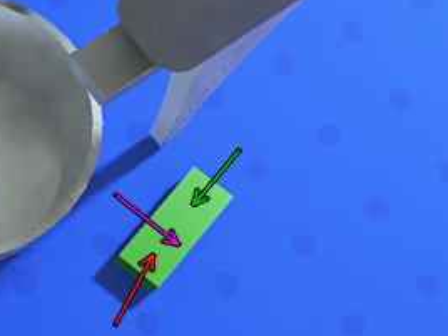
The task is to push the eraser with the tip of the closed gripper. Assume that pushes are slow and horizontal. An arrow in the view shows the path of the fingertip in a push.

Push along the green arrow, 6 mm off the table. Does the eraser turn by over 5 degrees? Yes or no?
No
